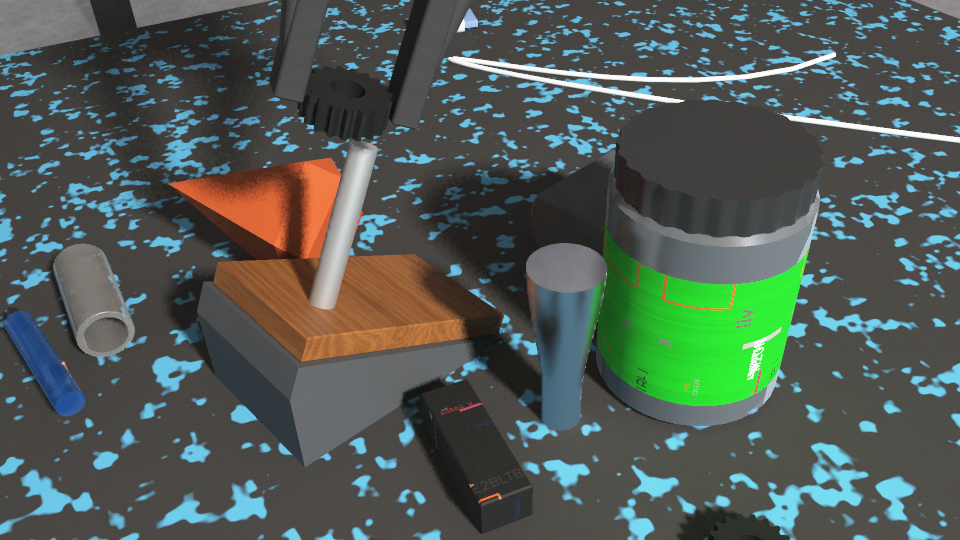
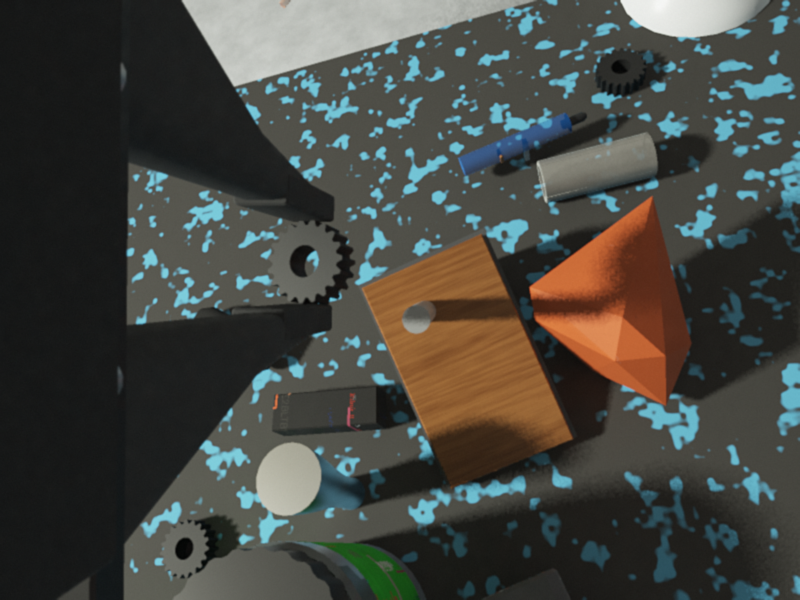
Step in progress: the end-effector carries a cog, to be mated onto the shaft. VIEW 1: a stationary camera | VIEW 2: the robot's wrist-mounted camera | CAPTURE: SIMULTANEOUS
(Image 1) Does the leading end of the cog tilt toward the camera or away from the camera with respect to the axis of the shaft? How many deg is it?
away, 18°
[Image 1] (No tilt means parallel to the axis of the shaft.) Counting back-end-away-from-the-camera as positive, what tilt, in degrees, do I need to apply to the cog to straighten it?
18 degrees
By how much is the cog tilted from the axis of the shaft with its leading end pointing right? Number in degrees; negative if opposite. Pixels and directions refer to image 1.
+2
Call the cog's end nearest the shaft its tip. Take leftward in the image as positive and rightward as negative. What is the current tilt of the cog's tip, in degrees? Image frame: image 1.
-2°
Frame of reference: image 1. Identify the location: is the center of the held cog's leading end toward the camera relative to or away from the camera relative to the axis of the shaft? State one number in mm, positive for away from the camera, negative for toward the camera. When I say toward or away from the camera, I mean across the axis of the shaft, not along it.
-30.9
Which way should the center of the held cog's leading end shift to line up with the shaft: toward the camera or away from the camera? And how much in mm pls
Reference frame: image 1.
away, 30.9 mm
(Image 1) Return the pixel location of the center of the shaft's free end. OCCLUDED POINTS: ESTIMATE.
x=364, y=145
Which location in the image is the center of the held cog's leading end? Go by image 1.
x=342, y=116
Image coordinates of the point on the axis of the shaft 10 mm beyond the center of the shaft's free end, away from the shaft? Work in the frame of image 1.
x=372, y=113
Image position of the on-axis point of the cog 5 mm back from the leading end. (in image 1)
x=345, y=100
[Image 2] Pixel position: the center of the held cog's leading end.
x=318, y=265
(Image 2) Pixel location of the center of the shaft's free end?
x=416, y=319
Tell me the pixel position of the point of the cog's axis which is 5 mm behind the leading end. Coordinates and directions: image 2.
x=309, y=263
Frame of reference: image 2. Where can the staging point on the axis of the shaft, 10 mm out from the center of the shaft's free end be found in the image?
x=413, y=321
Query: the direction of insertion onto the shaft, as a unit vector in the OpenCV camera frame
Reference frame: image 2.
[0.09, -0.03, 1.00]
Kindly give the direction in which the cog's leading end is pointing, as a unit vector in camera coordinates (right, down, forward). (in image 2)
[0.37, 0.10, 0.92]
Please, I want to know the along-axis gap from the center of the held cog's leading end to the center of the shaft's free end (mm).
13.1 mm
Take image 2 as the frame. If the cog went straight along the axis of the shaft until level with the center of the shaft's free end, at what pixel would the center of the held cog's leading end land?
x=328, y=267
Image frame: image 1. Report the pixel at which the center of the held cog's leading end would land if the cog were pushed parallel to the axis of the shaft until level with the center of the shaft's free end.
x=330, y=163
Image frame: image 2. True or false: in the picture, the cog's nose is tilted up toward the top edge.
False
